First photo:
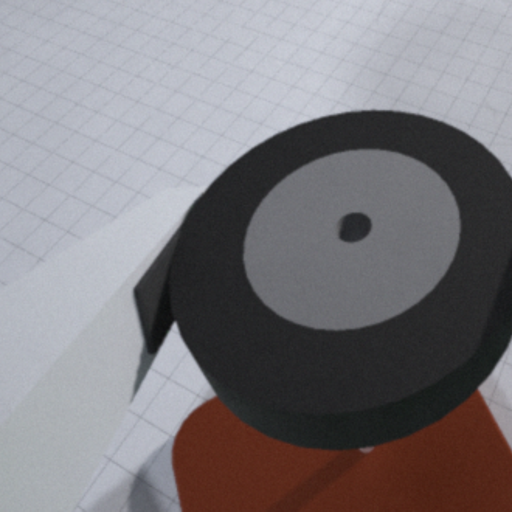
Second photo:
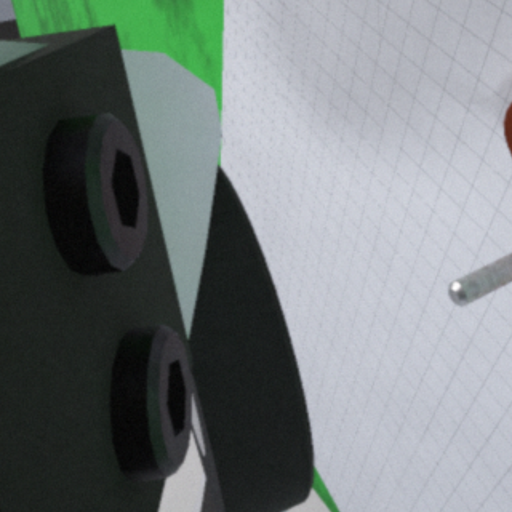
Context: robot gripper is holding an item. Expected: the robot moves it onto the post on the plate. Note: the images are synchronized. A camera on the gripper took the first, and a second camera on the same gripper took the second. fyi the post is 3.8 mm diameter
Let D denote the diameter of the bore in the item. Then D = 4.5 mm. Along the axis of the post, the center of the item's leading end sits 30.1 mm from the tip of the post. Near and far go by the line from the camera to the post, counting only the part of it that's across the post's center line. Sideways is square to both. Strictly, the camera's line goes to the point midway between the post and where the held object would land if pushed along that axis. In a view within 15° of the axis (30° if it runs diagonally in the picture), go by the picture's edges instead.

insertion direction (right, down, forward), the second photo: [0.86, -0.26, 0.45]
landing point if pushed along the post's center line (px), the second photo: (432, 237)
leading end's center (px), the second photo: (248, 316)
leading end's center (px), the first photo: (363, 272)
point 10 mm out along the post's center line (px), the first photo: (323, 357)
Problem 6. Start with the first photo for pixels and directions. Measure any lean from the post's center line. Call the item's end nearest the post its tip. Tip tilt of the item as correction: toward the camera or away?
As correction, the tip should be tilted 8° away from the camera.
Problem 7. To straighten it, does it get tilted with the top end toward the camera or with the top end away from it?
Top toward
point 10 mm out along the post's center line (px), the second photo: (399, 323)
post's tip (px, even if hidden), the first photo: (334, 378)
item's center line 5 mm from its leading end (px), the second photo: (210, 330)
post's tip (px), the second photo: (453, 296)
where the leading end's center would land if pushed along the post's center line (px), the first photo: (385, 351)
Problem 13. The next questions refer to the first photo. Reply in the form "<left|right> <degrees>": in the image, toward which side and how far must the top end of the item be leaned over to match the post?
left 3
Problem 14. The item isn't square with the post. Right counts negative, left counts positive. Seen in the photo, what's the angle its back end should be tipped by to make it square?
3°
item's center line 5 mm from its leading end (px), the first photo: (358, 249)
